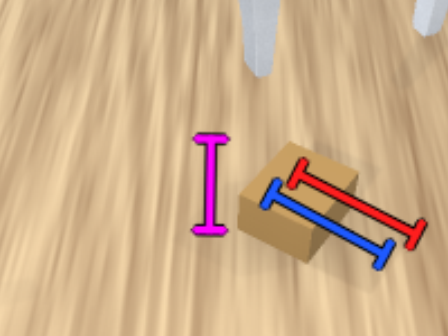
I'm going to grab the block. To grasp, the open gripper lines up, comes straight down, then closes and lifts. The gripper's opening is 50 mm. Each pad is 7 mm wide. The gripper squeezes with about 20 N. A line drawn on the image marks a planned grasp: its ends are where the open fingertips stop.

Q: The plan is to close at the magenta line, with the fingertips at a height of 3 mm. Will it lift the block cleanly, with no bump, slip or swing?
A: No.
